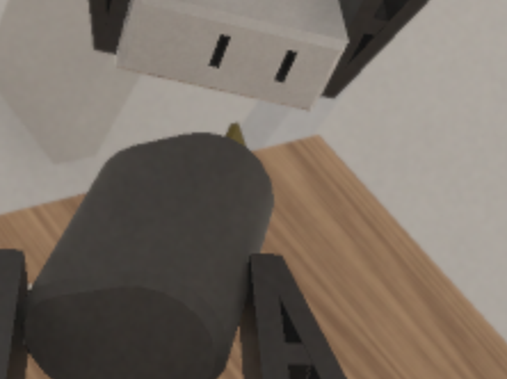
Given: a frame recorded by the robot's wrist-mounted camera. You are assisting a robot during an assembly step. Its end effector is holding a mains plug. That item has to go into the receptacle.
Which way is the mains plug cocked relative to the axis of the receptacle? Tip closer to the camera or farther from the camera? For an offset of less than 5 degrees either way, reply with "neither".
farther
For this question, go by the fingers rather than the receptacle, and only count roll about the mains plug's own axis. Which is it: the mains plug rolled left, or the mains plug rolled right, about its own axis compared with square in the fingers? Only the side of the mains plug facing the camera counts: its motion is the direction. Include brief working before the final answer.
Across its tip, its midline runs from (169, 153) to (244, 137)
Square in the fingers, that would run from (167, 139) to (245, 151)
So it's rolled about 23° left
Answer: left
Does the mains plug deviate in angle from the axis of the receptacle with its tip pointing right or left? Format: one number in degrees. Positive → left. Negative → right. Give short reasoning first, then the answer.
Tip at (206, 145)
50 mm back along its center line: (124, 329)
If it were straight, that would be at (219, 378)
The difference has a component of 86.3 px left
At about 7.25 px/mm, that's 86.3 / 7.25 = 11.9 mm
Its rear end leans asin(11.9 / 50) = 14° that way, so its tip points right
Answer: -14
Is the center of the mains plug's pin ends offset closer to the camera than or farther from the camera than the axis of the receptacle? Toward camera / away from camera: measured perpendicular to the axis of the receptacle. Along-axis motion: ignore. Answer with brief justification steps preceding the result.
Tip at (206, 145), receptacle at (252, 59)
Gap along the axis ≈ 16.2 mm
Pushed straight in, it lands at (202, 89)
Its miss has a component of 23.6 px farther from the camera
Scale that way ≈ 4.56 px/mm
Offset = 23.6 / 4.56 = 5.2 mm
Answer: farther
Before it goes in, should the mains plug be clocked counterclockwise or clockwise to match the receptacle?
clockwise
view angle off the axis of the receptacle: 35 degrees
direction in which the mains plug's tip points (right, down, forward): [0.29, -0.64, 0.71]
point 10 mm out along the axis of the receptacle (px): (256, 92)
